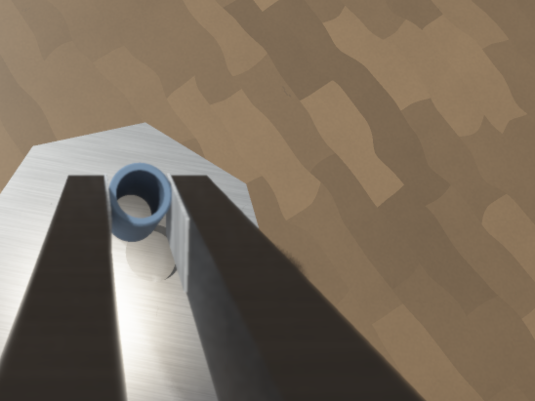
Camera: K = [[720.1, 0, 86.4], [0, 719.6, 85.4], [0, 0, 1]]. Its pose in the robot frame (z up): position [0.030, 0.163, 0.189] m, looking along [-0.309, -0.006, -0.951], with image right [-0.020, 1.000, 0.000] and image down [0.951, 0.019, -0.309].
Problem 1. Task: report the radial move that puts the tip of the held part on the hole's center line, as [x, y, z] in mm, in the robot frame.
[7.7, 4.9, 0.0]
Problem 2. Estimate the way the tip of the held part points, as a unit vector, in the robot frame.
[0.00, 0.00, -1.00]
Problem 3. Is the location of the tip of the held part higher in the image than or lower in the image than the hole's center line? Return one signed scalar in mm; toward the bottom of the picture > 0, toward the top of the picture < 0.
-8
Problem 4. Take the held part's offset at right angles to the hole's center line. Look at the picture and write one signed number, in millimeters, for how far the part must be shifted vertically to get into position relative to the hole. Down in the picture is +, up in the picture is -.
+8 mm
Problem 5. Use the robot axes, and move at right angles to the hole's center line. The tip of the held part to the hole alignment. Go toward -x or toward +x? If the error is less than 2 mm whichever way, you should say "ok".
+x
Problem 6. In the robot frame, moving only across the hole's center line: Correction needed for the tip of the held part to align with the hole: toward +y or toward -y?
+y
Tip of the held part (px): (131, 215)
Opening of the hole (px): (153, 252)
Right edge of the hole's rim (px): (181, 252)
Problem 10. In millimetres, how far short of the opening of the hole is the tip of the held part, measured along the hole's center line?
Can't tell exactly when looking along the axis: roughly 0 to 5 mm. A look from the side would help.
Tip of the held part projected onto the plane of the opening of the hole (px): (130, 215)
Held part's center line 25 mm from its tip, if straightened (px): (139, 196)
